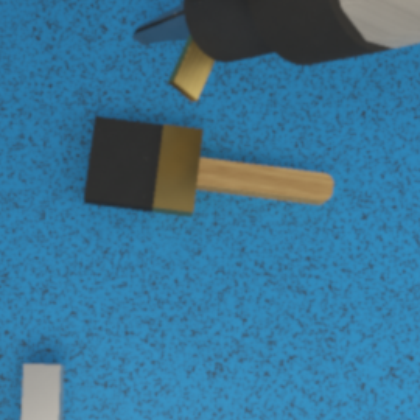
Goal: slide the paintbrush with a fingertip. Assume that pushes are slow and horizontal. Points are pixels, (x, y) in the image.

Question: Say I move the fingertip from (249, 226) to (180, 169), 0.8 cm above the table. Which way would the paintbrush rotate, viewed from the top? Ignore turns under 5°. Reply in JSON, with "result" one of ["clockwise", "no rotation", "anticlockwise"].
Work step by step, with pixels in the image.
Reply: In the image, it goes mostly left.
The center of mass is at (184, 171).
The push's line passes through the center of mass.
Pushing left, through the center of mass, slides it with almost no turn.
Answer: {"result": "no rotation"}
